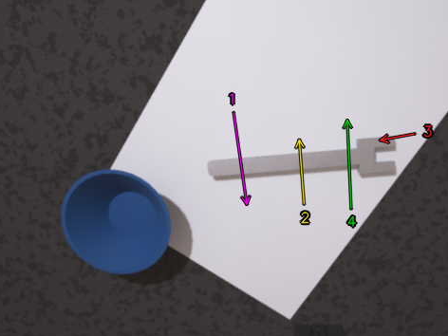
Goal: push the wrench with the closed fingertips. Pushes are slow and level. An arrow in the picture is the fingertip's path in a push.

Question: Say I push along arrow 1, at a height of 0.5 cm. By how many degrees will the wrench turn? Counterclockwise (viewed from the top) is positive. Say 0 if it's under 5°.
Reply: 28
